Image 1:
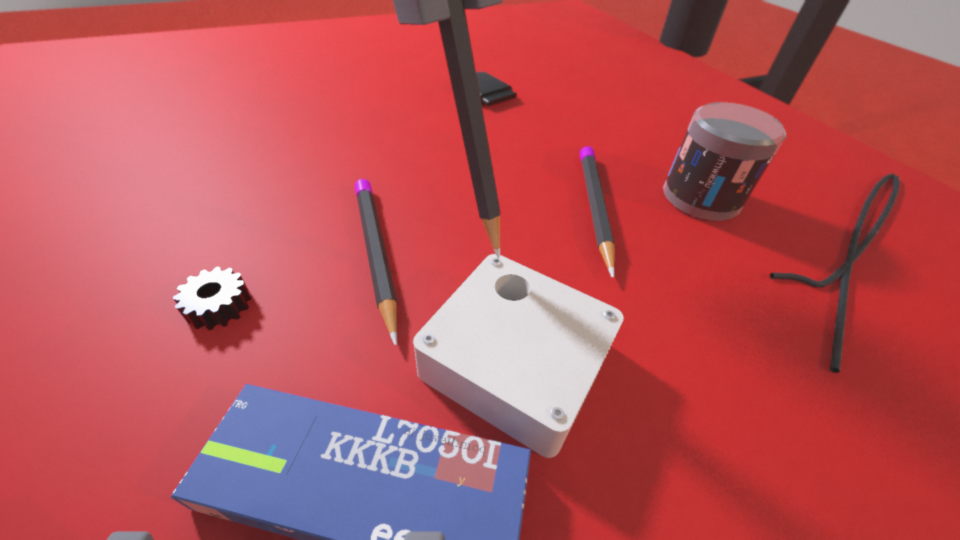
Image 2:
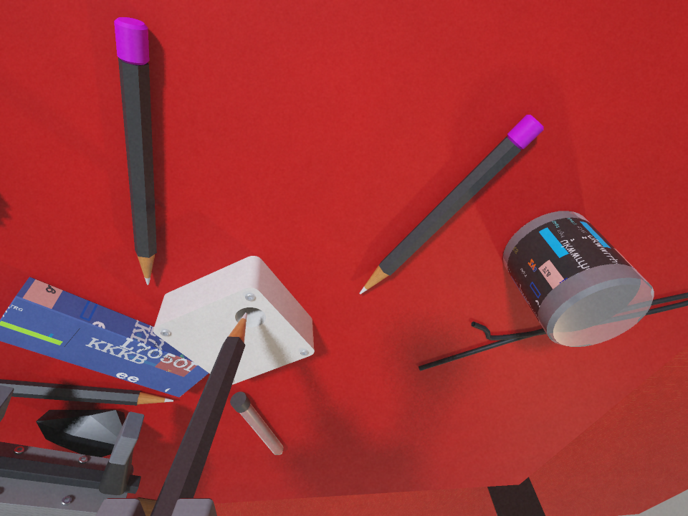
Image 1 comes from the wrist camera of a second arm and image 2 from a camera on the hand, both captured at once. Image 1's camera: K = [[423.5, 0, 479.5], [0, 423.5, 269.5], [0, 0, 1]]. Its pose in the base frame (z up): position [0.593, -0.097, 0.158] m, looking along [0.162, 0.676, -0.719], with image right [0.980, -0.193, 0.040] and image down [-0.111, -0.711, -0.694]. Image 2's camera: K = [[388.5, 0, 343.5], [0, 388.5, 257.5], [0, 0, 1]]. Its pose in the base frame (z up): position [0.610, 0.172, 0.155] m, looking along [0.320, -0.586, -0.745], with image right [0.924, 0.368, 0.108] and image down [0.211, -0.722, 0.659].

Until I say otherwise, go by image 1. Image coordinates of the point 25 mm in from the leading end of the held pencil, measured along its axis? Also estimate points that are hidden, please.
(488, 207)

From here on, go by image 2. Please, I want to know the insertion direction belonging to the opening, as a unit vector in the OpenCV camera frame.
[-0.11, -0.66, 0.74]

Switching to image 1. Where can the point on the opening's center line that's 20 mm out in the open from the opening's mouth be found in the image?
(517, 253)

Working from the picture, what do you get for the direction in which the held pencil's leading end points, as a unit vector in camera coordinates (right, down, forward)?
[0.18, 0.78, 0.60]

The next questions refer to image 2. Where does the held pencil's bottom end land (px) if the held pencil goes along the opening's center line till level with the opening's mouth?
(247, 301)

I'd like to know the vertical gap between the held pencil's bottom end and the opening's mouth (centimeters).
0.75 cm

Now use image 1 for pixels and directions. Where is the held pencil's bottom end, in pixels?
(498, 258)

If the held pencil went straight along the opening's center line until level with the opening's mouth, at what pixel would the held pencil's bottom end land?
(497, 270)

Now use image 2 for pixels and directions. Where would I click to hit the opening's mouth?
(250, 317)

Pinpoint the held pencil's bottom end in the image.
(245, 313)

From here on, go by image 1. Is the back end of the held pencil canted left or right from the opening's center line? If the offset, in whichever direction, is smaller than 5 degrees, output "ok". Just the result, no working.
Left

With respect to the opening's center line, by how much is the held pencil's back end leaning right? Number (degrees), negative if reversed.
-14

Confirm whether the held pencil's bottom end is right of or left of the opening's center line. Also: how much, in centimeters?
Left, 0.74 cm

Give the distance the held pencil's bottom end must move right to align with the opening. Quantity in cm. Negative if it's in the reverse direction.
0.74

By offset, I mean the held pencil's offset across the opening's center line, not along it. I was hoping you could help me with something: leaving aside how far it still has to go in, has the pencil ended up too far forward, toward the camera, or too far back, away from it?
back

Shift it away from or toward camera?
Toward

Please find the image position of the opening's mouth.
(512, 287)

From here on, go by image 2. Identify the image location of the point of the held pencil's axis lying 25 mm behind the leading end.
(232, 349)

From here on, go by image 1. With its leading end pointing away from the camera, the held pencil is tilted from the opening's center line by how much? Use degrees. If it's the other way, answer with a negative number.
-7

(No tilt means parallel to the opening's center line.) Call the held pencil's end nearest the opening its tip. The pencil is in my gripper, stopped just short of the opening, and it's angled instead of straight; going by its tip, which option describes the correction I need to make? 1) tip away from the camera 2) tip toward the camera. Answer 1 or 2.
1

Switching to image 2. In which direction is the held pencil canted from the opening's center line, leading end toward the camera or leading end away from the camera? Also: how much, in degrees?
Away, 13 degrees

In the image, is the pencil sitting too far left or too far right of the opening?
Left

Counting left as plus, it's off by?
2.4 mm
